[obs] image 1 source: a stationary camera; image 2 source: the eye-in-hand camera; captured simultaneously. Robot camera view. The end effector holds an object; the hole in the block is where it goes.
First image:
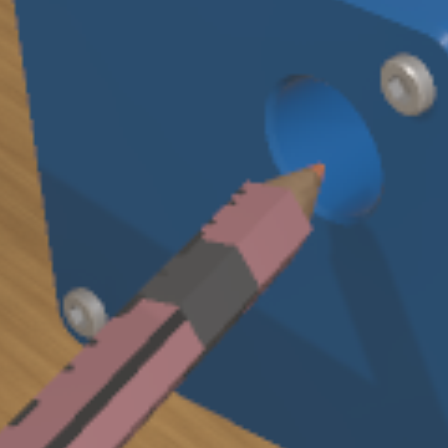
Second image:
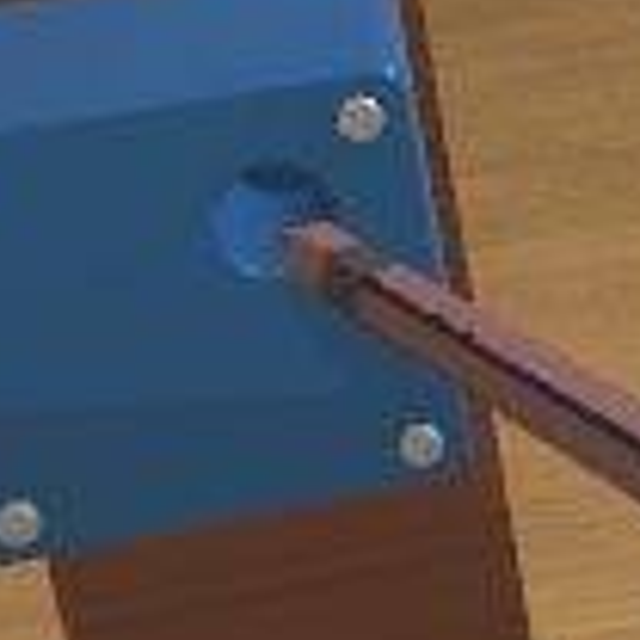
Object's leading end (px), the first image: [321, 167]
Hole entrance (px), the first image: [322, 150]
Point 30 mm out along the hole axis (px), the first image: [47, 304]
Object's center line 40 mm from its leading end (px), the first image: [102, 398]
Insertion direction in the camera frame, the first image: [0.62, -0.47, 0.64]
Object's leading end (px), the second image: [278, 234]
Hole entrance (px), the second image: [277, 220]
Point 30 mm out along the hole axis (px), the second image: [274, 335]
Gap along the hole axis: 0.3 mm
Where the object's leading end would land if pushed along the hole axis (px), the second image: [278, 233]
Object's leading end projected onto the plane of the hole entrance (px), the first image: [323, 165]

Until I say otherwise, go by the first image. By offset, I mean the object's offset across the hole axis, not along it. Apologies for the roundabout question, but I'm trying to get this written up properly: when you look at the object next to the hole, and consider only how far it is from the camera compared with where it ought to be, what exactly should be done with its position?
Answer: Move it closer to the camera

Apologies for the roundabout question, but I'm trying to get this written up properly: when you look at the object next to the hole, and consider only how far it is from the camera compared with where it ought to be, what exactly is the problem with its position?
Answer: It's too far from the camera

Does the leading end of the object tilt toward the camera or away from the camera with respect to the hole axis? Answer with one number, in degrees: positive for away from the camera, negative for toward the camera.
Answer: +20

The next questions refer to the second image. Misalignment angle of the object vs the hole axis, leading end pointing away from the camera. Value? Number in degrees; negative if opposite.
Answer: +9

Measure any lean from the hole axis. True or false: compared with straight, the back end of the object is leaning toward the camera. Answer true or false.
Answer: true
